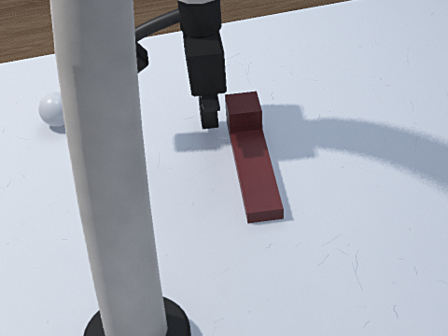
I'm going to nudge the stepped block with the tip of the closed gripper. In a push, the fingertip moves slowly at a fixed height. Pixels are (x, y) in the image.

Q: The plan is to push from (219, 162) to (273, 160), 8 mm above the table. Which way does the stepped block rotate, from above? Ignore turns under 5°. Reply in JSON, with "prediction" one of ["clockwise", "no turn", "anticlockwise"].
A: {"prediction": "anticlockwise"}
